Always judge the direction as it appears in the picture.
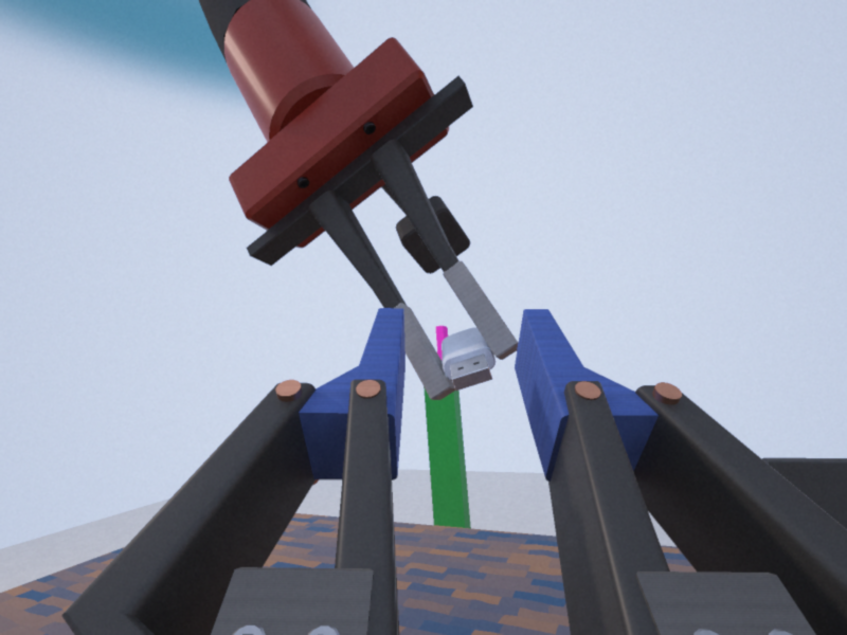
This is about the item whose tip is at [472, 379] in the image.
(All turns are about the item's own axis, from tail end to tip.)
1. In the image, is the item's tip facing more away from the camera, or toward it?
Toward
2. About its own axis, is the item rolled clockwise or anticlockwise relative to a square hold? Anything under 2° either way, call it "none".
Clockwise
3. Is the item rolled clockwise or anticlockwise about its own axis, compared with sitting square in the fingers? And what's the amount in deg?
16.2° clockwise
